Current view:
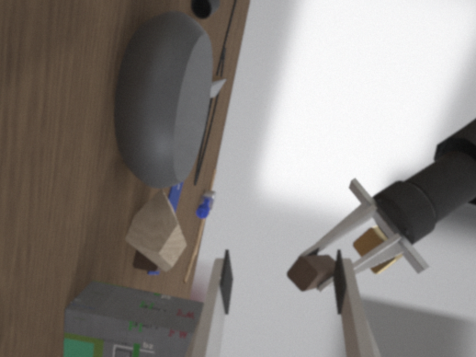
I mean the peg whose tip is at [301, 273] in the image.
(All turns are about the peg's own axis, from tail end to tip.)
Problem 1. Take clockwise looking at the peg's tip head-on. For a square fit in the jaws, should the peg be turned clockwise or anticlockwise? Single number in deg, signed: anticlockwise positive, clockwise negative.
-12
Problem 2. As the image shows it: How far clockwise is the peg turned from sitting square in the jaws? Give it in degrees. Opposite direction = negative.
-12
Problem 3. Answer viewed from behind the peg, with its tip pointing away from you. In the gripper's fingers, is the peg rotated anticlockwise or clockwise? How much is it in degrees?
clockwise, 12°
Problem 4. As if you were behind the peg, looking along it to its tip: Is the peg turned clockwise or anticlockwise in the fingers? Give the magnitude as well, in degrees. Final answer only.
clockwise, 12°
